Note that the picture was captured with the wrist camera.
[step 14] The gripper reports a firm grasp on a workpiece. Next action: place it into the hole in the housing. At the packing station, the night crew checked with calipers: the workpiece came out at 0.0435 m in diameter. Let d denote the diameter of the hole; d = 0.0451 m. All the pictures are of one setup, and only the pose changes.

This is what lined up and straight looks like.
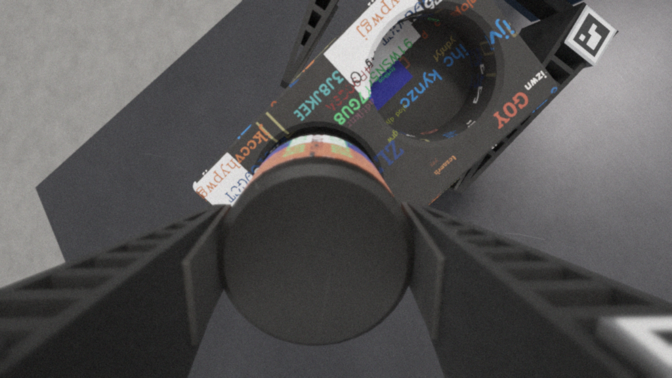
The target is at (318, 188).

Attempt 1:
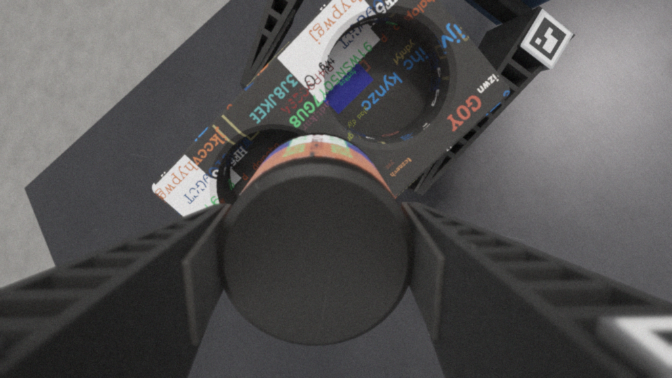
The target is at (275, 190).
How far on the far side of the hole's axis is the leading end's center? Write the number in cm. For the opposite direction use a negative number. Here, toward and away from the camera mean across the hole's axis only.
-0.5
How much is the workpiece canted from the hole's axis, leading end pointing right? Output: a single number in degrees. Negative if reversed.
0
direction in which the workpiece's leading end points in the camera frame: [-0.04, -0.26, 0.96]

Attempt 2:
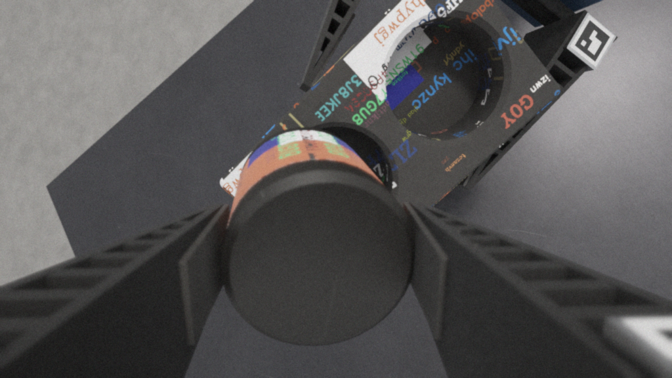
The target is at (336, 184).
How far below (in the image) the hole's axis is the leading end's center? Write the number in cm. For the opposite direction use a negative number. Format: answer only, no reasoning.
-0.3
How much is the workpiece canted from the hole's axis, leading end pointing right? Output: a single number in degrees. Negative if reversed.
-7
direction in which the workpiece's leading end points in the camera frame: [-0.16, -0.32, 0.94]

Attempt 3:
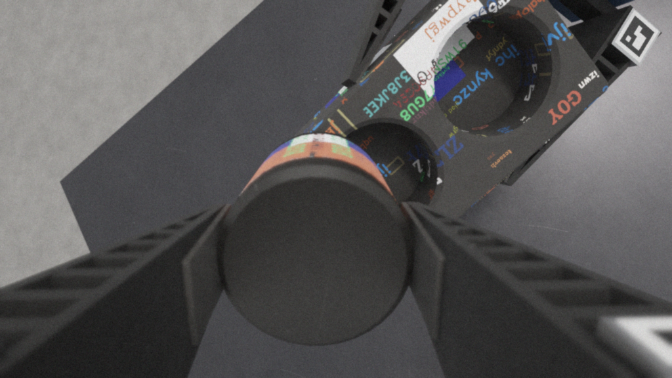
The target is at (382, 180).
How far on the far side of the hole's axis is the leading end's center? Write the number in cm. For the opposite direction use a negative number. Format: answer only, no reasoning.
-0.7
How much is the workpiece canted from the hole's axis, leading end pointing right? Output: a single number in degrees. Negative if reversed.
1
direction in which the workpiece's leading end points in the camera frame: [-0.02, -0.27, 0.96]

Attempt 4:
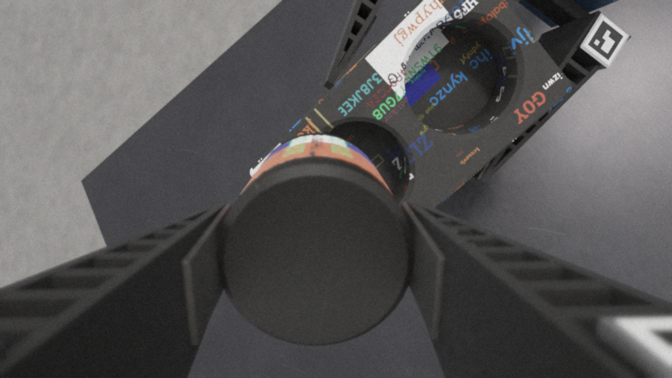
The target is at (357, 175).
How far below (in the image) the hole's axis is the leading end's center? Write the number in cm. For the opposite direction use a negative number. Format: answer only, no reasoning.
0.0
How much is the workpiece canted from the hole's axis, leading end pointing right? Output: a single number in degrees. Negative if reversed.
-3
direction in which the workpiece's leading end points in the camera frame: [-0.04, -0.26, 0.96]
